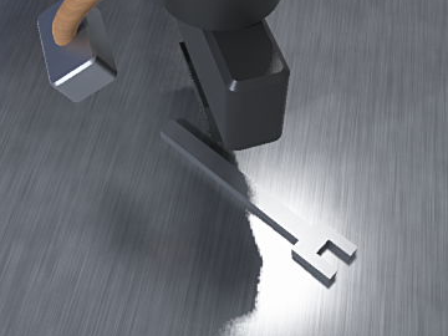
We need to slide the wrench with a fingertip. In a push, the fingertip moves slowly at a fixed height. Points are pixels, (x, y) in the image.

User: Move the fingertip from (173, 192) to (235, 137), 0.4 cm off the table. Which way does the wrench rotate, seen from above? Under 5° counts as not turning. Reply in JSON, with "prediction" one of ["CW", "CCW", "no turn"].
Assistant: {"prediction": "CW"}
